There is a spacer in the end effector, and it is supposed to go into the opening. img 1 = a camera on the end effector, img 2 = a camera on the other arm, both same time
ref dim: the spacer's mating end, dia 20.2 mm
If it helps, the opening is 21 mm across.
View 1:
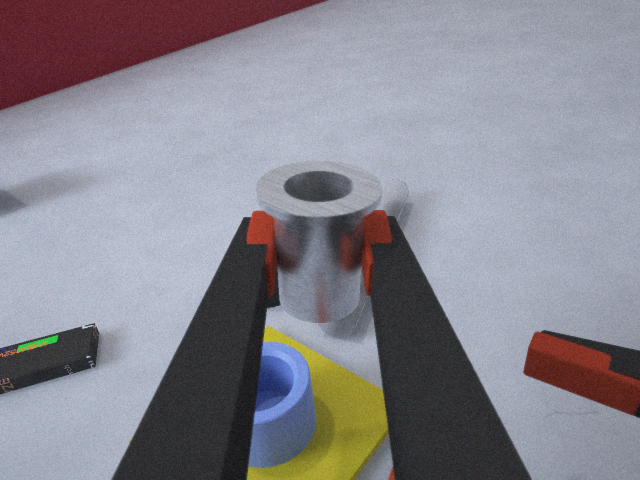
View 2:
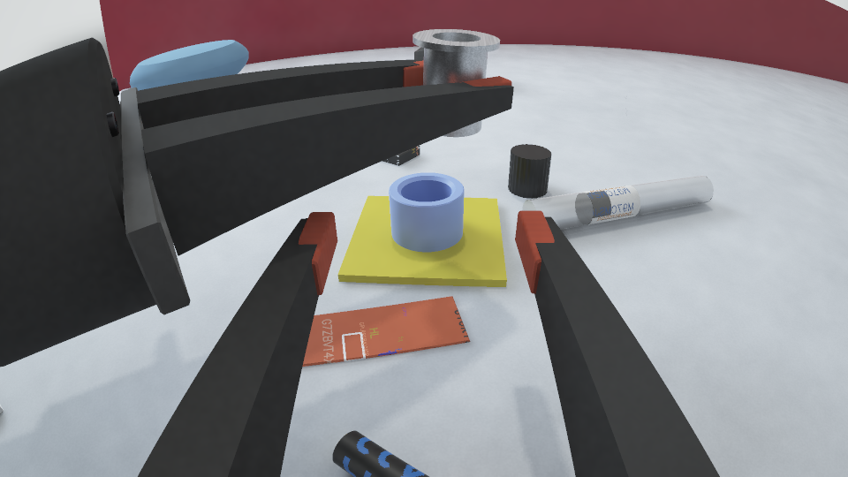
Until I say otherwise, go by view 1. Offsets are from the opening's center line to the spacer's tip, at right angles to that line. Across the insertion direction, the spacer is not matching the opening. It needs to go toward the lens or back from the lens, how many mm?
Back from the lens, 7 mm.

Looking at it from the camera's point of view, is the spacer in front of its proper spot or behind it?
front

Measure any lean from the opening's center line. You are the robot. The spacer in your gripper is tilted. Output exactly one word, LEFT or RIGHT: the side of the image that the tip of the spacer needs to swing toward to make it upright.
RIGHT

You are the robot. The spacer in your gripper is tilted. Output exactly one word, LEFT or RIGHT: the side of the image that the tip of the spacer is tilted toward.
LEFT
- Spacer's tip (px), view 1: [319, 295]
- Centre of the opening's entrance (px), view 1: [258, 378]
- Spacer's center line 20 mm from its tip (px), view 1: [319, 227]
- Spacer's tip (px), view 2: [451, 125]
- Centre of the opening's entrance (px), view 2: [426, 188]
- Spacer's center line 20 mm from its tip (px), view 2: [454, 68]
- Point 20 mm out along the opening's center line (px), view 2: [425, 142]
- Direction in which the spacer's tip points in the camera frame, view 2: [-0.03, 0.80, 0.60]
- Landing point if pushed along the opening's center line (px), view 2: [450, 211]
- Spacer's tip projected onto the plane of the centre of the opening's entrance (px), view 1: [329, 384]
